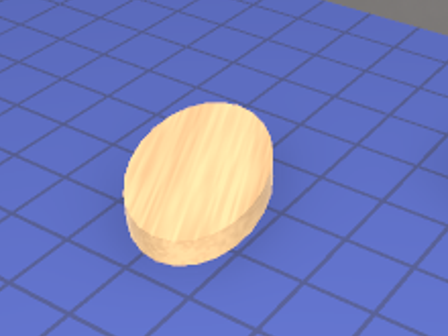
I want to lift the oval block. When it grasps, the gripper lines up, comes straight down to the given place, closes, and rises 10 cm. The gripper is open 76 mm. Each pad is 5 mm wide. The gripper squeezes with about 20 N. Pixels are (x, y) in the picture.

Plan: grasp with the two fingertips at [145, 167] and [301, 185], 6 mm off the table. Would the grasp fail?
Yes.
